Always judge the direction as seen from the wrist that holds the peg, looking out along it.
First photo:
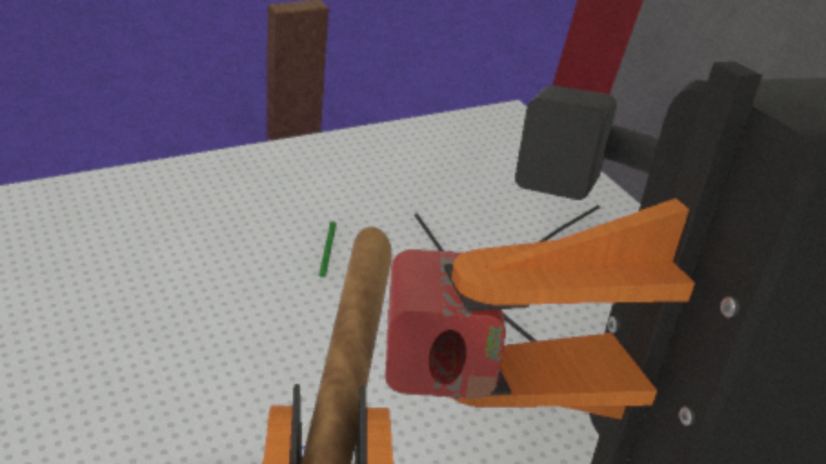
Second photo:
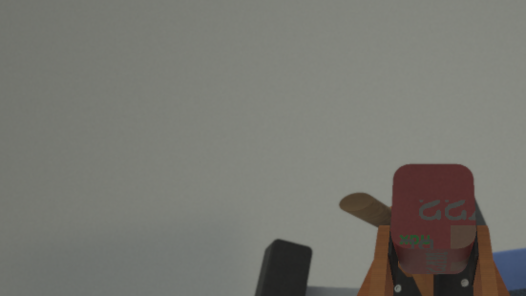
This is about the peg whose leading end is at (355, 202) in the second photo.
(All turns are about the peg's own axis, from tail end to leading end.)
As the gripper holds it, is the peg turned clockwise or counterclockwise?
Counterclockwise
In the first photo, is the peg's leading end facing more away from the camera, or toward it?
Away
